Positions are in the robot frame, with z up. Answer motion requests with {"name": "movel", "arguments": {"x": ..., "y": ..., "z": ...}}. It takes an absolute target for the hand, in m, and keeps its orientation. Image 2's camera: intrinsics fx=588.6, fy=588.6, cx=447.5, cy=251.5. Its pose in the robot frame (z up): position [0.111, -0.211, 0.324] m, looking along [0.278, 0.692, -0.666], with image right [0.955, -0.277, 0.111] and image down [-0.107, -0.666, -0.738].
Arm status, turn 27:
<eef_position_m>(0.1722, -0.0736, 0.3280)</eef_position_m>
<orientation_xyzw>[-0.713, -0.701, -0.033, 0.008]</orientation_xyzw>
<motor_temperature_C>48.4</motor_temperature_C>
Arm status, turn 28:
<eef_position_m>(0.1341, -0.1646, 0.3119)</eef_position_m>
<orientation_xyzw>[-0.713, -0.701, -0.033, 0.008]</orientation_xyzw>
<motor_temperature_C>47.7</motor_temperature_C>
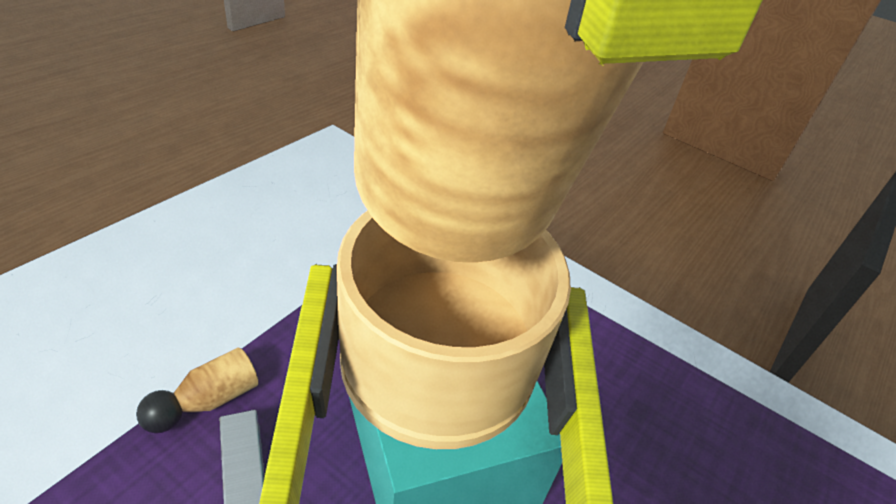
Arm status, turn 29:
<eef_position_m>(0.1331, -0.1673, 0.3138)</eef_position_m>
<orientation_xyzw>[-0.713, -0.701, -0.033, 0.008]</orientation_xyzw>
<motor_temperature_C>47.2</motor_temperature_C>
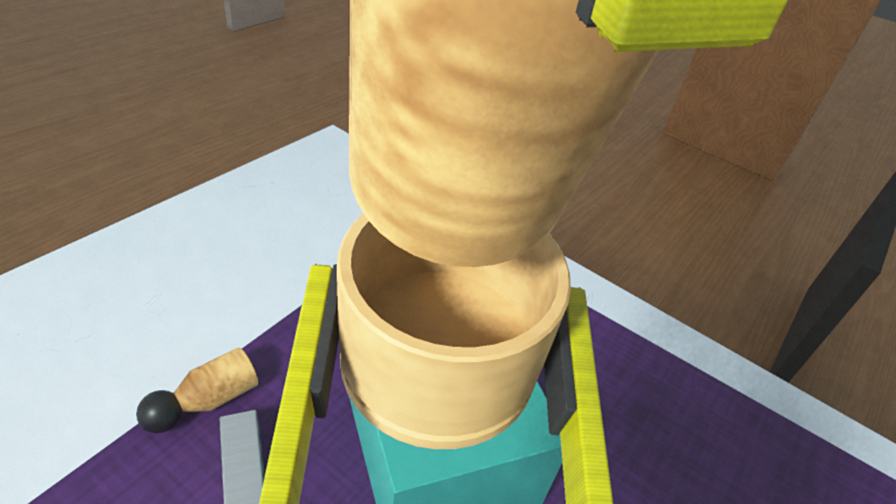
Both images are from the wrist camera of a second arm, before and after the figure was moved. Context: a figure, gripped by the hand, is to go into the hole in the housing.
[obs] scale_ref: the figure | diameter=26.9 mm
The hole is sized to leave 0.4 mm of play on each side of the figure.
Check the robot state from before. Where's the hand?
(0.1331, -0.1673, 0.3138)

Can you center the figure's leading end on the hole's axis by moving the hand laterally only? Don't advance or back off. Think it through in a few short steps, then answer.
Now at (0.1331, -0.1673, 0.3138)
Move by (-0.0001, -0.0040, -0.0002)
x: 0.1331 - 0.0001 = 0.1330
y: -0.1673 - 0.0040 = -0.1713
z: 0.3138 - 0.0002 = 0.3136
Answer: {"name": "movel", "arguments": {"x": 0.1330, "y": -0.1713, "z": 0.3136}}

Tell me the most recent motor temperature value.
47.2 C

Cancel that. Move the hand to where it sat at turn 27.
{"name": "movel", "arguments": {"x": 0.1722, "y": -0.0736, "z": 0.3280}}

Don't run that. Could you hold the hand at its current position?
{"name": "movel", "arguments": {"x": 0.1331, "y": -0.1673, "z": 0.3138}}
